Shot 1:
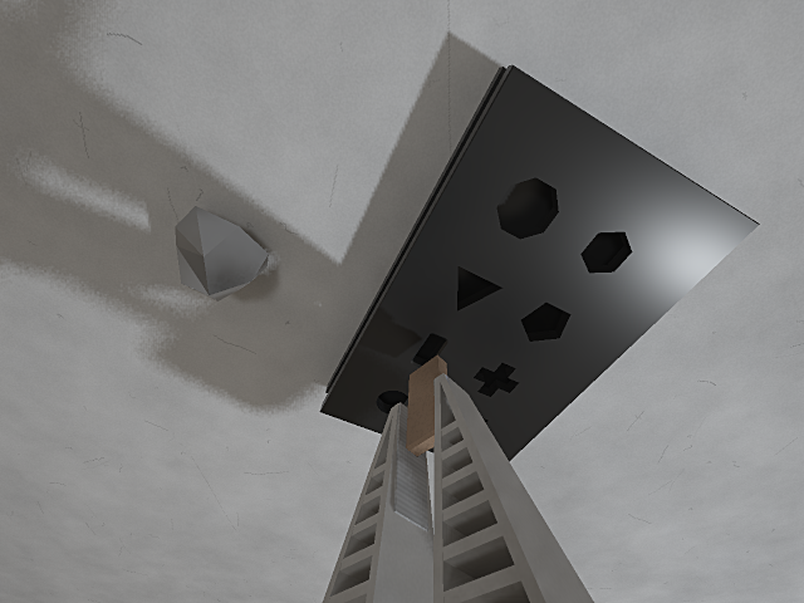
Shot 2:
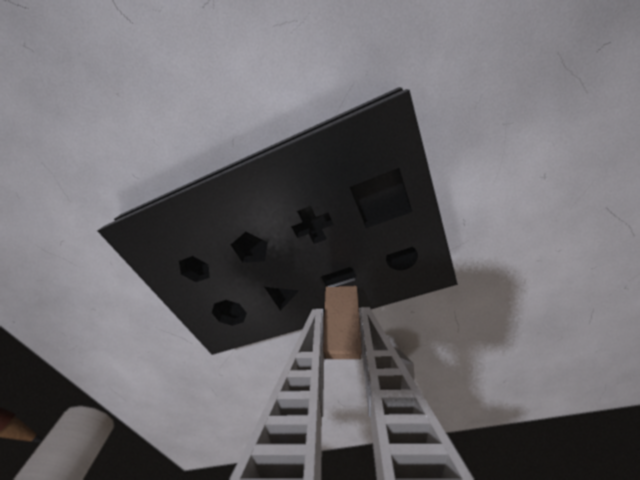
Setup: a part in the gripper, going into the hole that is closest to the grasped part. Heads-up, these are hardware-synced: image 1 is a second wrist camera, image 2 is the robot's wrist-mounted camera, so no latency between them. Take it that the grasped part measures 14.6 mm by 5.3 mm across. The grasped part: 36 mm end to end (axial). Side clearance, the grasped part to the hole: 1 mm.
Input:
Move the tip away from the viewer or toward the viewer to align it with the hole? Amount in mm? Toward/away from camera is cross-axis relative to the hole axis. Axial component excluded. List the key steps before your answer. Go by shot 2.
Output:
Shot 2: tip at [341, 289], hole at [338, 278]
Shot 1: tip at [427, 368], hole at [428, 351]
Let g be the gap along the axis, d the offset away from shot 2's camera, and s the offset to the right in shot 2
s ≈ 1.1 mm
In shot 2 it looks 5.5 mm out along the axis: 0.62 g + 0.79 d = 5.5
In shot 1 it looks 6.1 mm out along the axis: 0.62 g - 0.6 d + 0.5 s = 6.1
Solving: g = 8.9 mm, d = 0.0 mm
So: 0.0 mm

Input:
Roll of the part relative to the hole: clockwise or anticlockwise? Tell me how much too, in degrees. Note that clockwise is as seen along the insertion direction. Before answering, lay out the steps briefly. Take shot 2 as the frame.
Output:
Across its tip, its midline runs from [327, 289] to [355, 289]
Matched to the hole, that would run from [328, 293] to [355, 285]
So it's rolled about 19° clockwise
So: 19° clockwise

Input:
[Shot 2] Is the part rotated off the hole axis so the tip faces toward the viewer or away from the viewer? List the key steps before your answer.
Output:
Tip at [341, 289]
30 mm back along its center line: [342, 342]
If it were straight, that would be at [344, 339]
The difference has a component of 2.9 px away from the viewer
At about 1.73 px/mm, that's 2.9 / 1.73 = 1.7 mm
Its back end leans asin(1.7 / 30) = 3° that way, so its tip points toward the viewer
So: Toward
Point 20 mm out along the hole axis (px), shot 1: [430, 386]
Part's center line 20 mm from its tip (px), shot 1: [428, 404]
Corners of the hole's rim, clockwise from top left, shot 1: [431, 333], [447, 340], [427, 369], [411, 362]
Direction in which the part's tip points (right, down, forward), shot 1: [0.05, -0.46, 0.89]
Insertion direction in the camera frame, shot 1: [0.03, -0.51, 0.86]
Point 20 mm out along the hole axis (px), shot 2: [339, 305]
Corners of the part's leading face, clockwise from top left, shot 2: [326, 286], [355, 285], [355, 292], [327, 293]
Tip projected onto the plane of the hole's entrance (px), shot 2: [340, 277]
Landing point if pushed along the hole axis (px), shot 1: [426, 353]

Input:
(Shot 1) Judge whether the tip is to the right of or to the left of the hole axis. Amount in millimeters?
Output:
0.9 mm left

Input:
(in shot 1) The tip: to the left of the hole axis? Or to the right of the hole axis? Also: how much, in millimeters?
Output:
0.9 mm left
